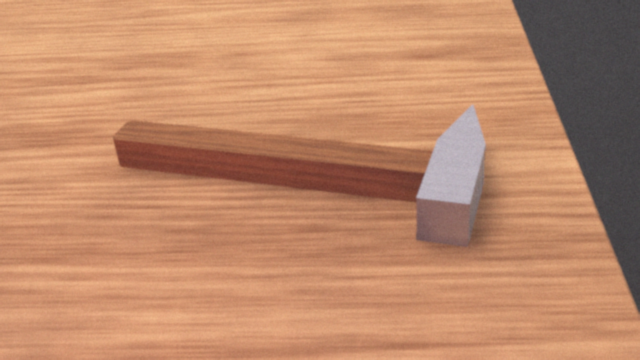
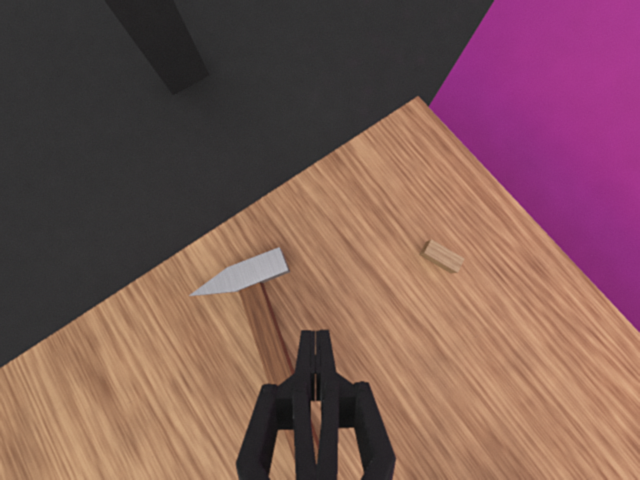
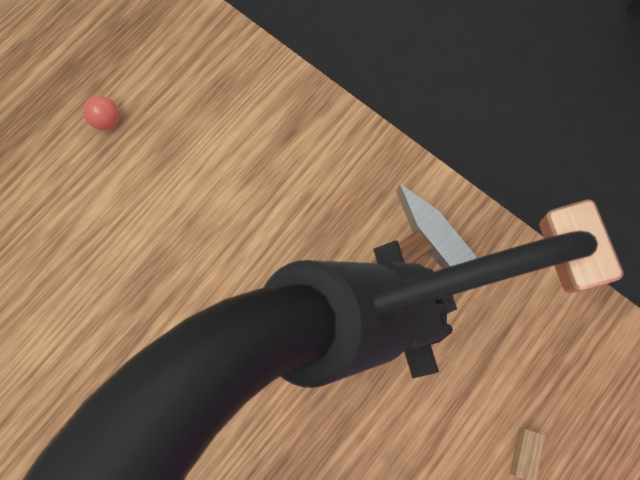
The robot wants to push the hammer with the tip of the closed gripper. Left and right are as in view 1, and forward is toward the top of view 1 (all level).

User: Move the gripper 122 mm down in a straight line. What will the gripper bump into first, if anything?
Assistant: Nothing
